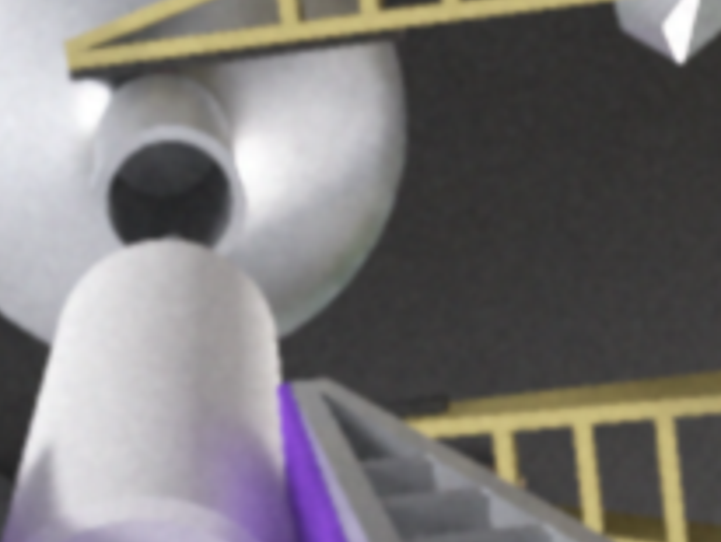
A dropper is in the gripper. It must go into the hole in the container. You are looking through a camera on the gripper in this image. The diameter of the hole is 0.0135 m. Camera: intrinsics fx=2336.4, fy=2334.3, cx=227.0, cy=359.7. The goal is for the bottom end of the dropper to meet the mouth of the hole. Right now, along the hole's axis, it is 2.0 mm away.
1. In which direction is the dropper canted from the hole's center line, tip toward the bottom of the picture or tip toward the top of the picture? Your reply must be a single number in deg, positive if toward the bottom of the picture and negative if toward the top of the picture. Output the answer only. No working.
0
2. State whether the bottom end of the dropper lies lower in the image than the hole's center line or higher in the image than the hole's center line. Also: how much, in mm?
lower, 4.3 mm
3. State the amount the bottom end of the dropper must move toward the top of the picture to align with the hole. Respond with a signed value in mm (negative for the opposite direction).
4.3
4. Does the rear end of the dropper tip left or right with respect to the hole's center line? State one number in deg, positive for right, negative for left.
-2
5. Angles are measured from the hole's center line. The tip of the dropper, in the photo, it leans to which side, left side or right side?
right
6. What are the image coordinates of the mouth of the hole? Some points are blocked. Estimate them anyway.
[170, 203]
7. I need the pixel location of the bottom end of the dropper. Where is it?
[174, 246]
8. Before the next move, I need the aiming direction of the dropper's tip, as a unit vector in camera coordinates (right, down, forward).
[-0.01, -0.25, 0.97]
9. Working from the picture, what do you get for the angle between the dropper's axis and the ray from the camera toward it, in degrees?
12°
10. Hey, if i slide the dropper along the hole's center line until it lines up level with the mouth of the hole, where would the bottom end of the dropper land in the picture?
[174, 242]
